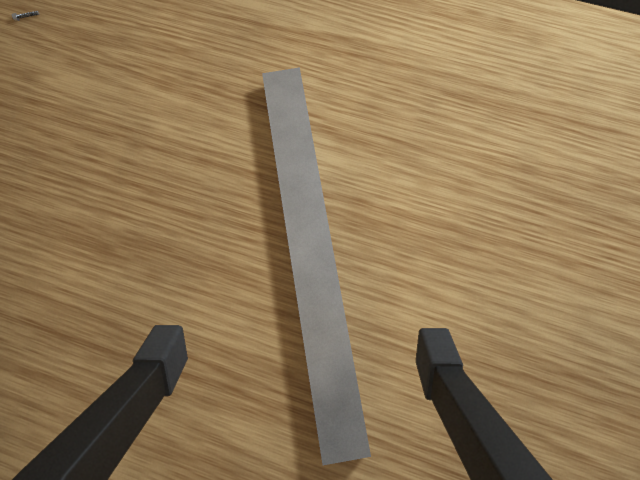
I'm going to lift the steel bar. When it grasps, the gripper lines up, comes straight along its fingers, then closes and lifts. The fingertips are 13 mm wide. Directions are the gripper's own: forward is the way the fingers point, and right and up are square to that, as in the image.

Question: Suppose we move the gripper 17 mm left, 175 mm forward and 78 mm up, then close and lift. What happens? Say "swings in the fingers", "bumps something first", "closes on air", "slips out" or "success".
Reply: closes on air

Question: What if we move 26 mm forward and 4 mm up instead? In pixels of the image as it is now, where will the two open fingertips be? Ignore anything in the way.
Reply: [204, 294] and [405, 296]

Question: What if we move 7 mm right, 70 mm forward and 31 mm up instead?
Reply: [237, 195] and [409, 195]
